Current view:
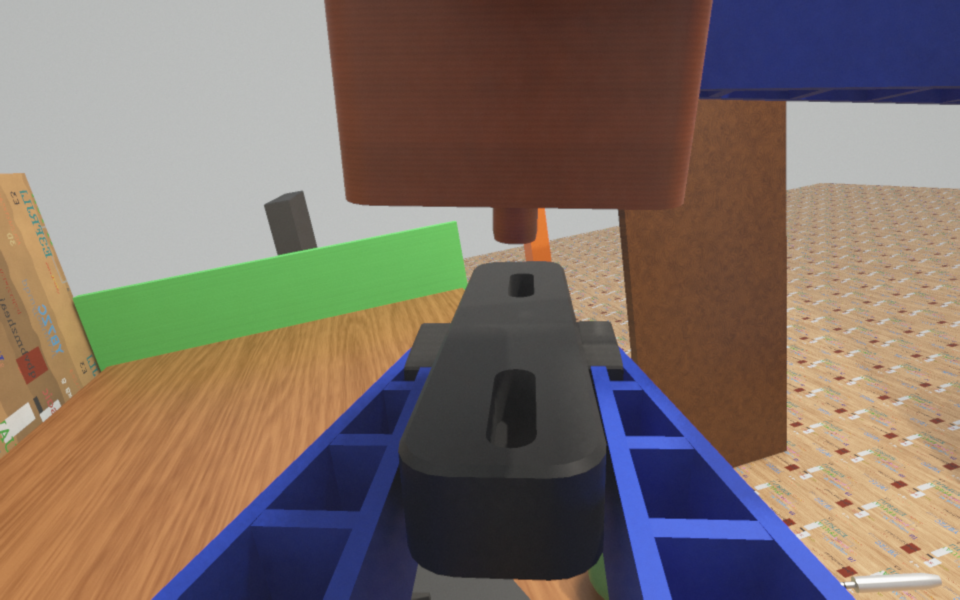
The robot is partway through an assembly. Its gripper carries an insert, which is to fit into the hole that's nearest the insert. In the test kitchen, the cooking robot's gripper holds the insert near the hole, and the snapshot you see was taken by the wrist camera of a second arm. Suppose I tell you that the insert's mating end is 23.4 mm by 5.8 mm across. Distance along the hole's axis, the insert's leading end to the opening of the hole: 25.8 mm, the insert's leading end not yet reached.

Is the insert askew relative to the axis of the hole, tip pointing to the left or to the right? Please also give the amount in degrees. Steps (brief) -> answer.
Tip at [516, 221]
20 mm back along its center line: [519, 73]
If it were straight, that would be at [513, 74]
The difference has a component of 6.3 px to the right
At about 7.51 px/mm, that's 6.3 / 7.51 = 0.8 mm
Its tail end leans asin(0.8 / 20) = 2° that way, so its tip points to the left
So: left, 2 deg
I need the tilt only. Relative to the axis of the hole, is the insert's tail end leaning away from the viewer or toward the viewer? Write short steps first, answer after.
Tip at [516, 221]
20 mm back along its center line: [519, 73]
If it were straight, that would be at [513, 74]
The difference has a component of 2.0 px toward the viewer
At about 0.84 px/mm, that's 2.0 / 0.84 = 2.4 mm
Its tail end leans asin(2.4 / 20) = 7° that way, so its tip points away from the viewer
So: toward
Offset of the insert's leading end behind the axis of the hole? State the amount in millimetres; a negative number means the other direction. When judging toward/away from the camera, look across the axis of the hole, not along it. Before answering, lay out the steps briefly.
Tip at [516, 221], hole at [513, 402]
Gap along the axis ≈ 25.8 mm
Pushed straight in, it lands at [520, 382]
Its miss has a component of 20.1 px away from the viewer
Scale that way ≈ 2.94 px/mm
Offset = 20.1 / 2.94 = 6.8 mm
So: 6.8
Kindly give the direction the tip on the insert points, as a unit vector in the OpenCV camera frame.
[0.01, 0.92, 0.40]
